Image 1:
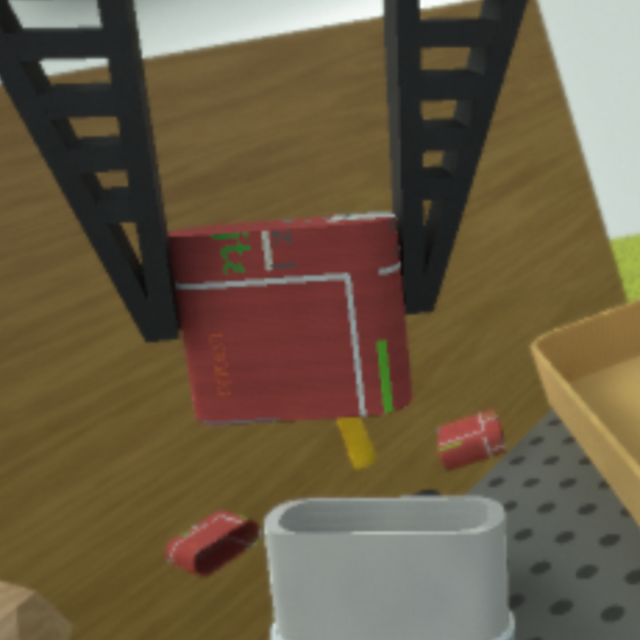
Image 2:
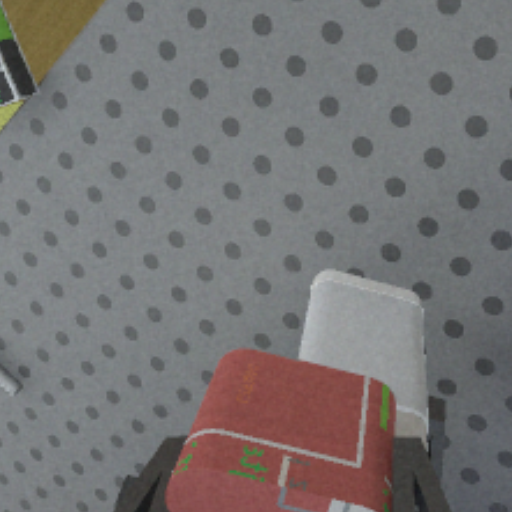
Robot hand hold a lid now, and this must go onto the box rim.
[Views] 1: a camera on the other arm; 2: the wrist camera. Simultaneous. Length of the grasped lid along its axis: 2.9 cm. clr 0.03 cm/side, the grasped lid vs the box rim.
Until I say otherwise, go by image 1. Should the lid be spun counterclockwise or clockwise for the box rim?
Clockwise
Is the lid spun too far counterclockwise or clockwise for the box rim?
Counterclockwise
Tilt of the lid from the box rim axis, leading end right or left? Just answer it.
Right
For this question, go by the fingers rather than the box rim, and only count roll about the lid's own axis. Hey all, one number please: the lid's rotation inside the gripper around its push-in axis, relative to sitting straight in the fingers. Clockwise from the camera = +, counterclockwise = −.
16°
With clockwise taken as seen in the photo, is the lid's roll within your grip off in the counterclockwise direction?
No
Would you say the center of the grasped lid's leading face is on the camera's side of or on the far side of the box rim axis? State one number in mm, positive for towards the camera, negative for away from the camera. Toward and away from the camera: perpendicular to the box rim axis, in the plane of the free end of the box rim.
-26.7
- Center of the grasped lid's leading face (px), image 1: (305, 406)
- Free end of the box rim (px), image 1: (384, 515)
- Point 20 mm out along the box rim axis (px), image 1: (372, 370)
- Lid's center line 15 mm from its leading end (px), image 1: (293, 315)
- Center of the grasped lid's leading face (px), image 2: (306, 389)
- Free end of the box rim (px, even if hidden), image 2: (355, 470)
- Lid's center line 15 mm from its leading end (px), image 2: (293, 448)
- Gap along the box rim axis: 6.9 mm
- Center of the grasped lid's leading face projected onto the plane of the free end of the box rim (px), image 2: (310, 365)
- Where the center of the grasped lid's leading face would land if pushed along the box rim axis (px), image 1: (309, 447)
